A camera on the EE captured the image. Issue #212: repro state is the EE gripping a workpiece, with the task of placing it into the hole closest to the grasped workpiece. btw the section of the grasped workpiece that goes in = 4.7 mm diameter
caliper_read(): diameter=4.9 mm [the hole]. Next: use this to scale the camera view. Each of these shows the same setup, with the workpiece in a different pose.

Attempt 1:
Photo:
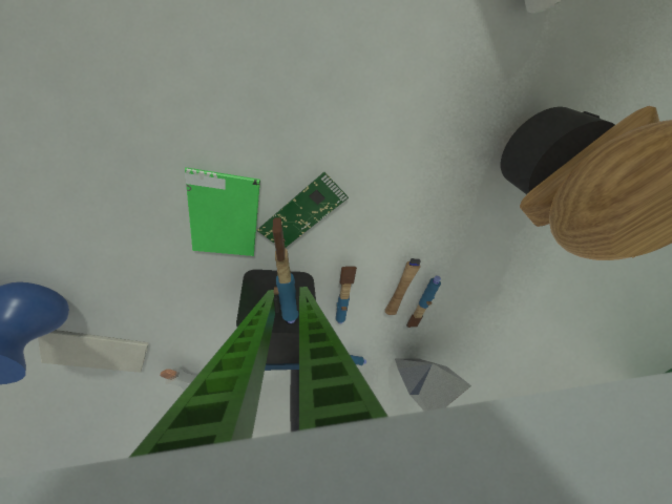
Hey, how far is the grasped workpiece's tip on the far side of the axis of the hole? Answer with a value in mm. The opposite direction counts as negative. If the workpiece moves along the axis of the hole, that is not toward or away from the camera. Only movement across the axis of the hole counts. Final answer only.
-5
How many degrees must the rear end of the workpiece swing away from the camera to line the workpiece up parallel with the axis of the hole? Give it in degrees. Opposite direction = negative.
1
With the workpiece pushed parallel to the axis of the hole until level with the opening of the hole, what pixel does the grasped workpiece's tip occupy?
(289, 328)

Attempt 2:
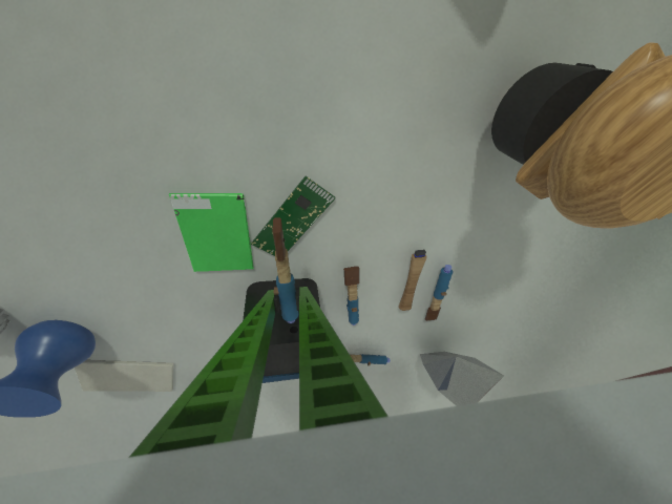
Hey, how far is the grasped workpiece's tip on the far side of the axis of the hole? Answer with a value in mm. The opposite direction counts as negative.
-1
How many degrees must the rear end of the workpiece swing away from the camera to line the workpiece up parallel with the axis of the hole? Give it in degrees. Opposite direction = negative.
0
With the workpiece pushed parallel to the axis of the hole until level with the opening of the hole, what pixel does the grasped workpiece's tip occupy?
(292, 331)

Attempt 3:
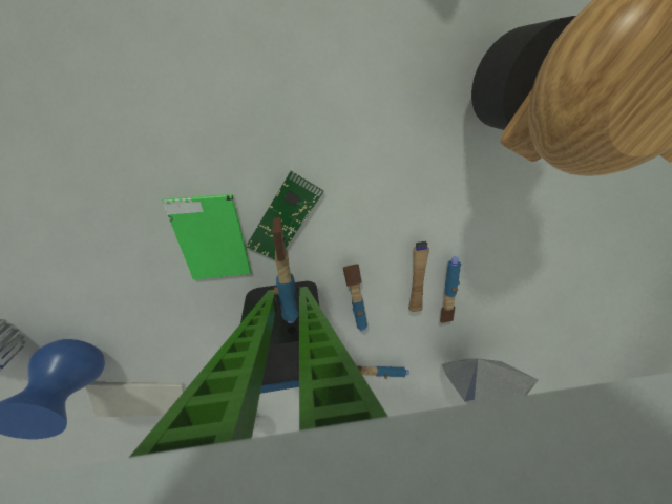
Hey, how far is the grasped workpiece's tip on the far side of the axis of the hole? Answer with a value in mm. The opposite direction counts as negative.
2
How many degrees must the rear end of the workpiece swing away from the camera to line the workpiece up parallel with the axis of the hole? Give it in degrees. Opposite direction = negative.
8
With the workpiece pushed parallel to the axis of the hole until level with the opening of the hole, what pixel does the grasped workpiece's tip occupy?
(292, 326)

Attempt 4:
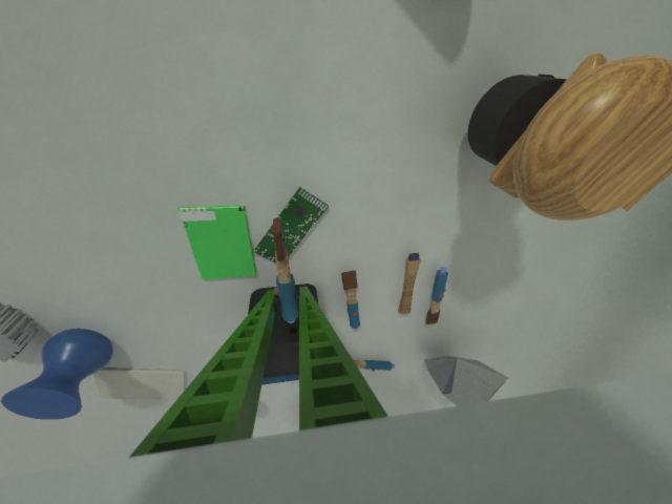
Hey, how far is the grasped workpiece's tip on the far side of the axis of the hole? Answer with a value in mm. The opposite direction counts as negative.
-8
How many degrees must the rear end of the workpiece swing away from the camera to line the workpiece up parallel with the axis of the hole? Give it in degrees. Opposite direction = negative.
4
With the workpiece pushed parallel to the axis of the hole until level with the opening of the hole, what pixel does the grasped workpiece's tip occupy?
(294, 341)

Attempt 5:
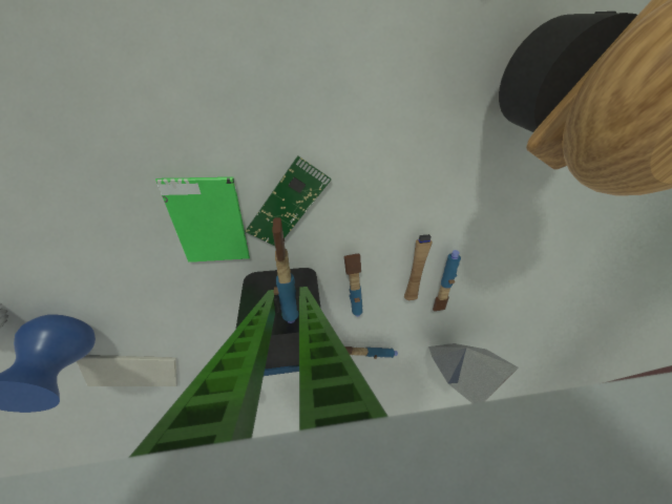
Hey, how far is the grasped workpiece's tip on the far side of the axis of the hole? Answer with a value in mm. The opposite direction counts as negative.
0
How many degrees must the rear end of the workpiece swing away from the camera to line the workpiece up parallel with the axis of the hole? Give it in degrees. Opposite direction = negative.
0
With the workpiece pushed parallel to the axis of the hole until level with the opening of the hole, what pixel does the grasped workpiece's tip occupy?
(291, 320)

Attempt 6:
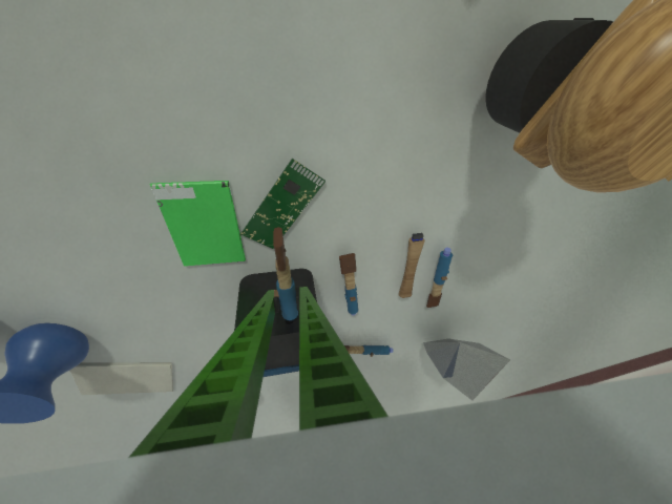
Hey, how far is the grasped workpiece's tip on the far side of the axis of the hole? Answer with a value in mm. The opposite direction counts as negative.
1
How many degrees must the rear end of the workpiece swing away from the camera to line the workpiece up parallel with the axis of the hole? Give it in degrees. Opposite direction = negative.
8
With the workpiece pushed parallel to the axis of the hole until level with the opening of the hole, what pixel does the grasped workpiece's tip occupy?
(291, 318)

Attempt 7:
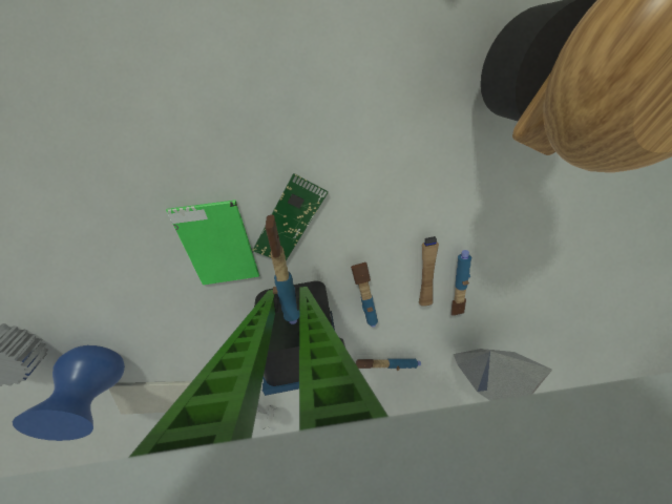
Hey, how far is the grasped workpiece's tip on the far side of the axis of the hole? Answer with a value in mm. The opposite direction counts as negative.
4
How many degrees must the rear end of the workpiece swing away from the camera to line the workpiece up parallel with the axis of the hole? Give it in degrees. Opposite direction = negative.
2
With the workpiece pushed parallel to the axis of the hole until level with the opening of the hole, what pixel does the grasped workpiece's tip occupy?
(296, 329)

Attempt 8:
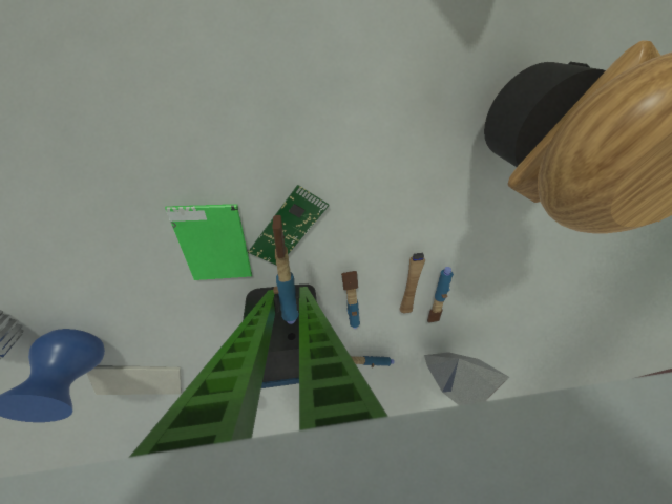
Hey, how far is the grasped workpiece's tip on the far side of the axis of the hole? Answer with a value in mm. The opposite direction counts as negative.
-1
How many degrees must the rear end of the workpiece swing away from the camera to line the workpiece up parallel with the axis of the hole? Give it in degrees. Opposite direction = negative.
-2
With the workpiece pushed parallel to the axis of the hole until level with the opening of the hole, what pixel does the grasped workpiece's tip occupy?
(293, 336)
